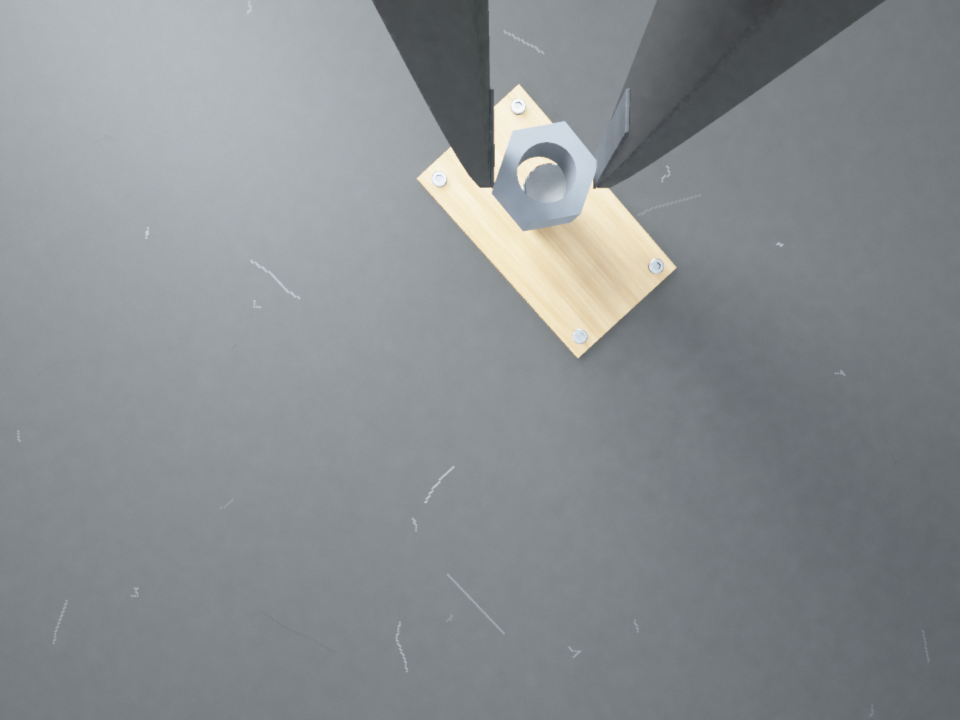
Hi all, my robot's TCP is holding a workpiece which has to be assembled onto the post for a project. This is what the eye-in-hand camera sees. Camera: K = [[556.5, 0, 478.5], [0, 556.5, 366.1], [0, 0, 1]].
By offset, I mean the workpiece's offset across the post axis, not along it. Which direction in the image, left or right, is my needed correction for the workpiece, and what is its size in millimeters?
Right, 3.5 mm
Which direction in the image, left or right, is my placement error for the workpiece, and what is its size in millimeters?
Left, 3.5 mm
